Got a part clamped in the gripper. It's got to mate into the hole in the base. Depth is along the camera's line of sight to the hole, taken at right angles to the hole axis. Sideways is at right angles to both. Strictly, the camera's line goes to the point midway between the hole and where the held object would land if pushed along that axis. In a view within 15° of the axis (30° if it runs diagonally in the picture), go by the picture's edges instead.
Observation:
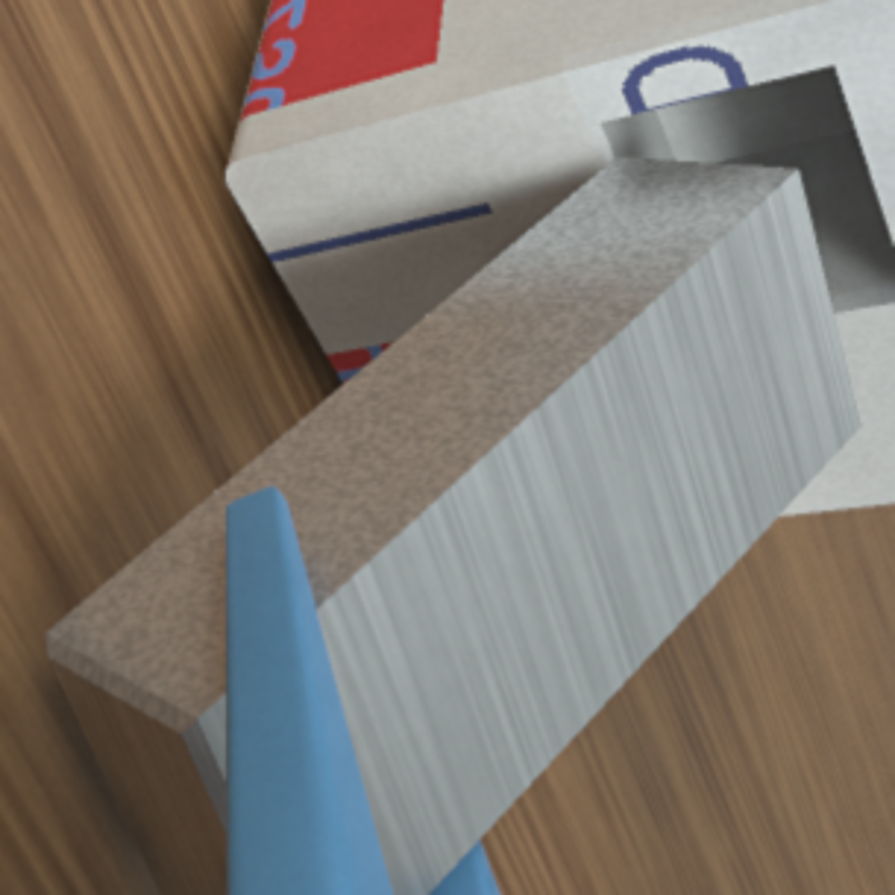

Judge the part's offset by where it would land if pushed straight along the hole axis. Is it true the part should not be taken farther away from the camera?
Yes
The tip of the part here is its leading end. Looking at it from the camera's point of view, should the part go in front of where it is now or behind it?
front
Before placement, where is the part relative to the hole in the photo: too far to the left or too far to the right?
It's too far to the left.
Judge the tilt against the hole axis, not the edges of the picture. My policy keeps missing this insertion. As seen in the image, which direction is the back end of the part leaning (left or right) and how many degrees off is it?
Left, 32 degrees
